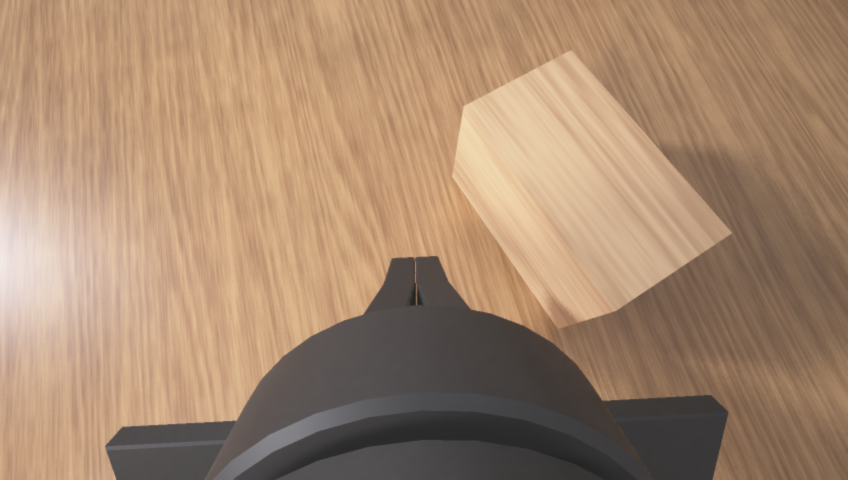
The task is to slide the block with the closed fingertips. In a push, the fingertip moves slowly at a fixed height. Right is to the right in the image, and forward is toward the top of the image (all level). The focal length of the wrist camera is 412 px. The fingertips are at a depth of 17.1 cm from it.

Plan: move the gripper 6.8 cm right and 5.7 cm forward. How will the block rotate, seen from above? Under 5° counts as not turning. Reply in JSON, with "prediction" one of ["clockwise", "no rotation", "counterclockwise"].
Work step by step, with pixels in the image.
The push goes from [415, 277] to [564, 155].
In the image, it goes mostly right.
The center of mass is at [564, 198]. Projected to the push's height, it's at [571, 190].
The push's line passes above the center of mass.
Pushing right, above the center of mass, turns it clockwise.
Answer: {"prediction": "clockwise"}
